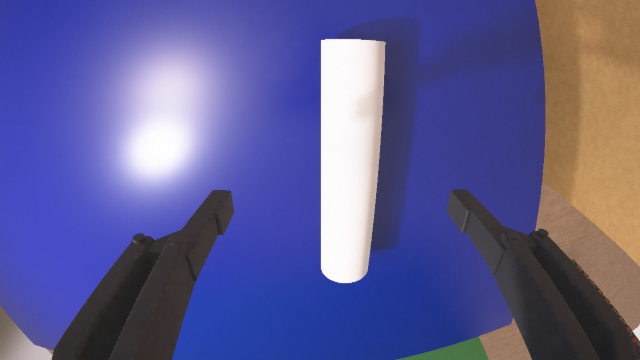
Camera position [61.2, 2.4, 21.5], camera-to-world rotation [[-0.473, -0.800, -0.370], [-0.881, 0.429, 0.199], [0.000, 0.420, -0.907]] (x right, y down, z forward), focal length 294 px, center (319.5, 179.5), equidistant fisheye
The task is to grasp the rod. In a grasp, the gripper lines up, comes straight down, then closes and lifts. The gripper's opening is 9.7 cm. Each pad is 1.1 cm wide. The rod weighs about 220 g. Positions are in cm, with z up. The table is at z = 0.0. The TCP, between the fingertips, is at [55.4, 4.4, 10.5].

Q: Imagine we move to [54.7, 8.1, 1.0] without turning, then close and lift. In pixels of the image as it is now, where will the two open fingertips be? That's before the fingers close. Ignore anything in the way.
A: [233, 167] and [358, 167]

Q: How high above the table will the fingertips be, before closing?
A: 1.0 cm

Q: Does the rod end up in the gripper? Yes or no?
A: No
